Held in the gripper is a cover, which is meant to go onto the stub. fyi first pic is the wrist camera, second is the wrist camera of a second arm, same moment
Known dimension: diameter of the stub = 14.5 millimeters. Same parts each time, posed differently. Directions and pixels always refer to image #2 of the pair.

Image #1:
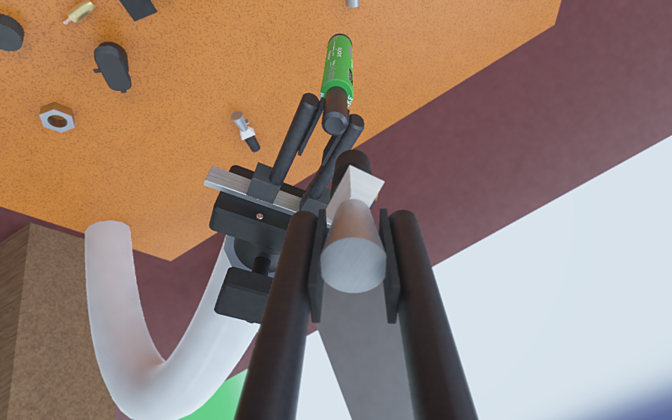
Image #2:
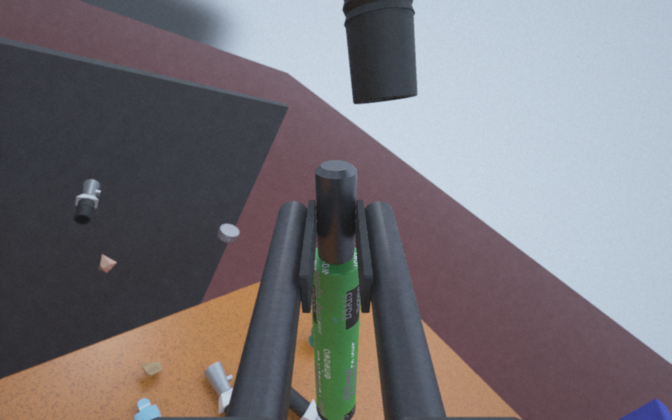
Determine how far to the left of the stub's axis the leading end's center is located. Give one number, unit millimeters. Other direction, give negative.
-14.7

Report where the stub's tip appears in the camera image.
(335, 165)

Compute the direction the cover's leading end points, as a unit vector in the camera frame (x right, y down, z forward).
[0.12, 0.96, 0.26]

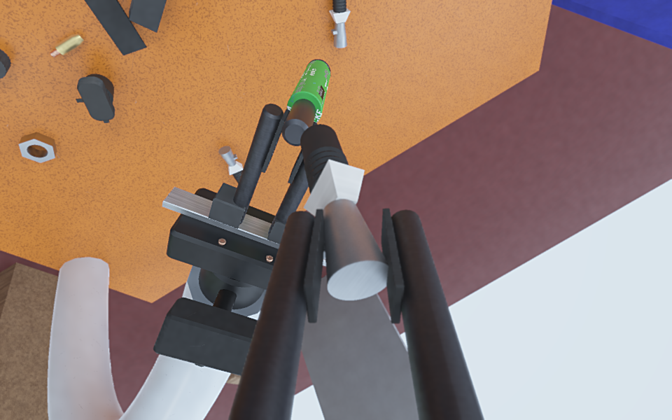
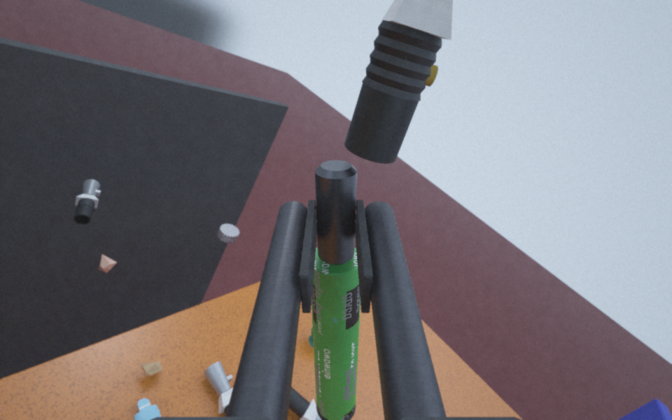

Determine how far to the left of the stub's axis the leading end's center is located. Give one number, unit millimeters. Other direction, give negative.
-11.5

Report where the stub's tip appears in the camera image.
(335, 165)

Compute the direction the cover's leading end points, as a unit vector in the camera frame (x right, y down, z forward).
[-0.27, 0.83, 0.49]
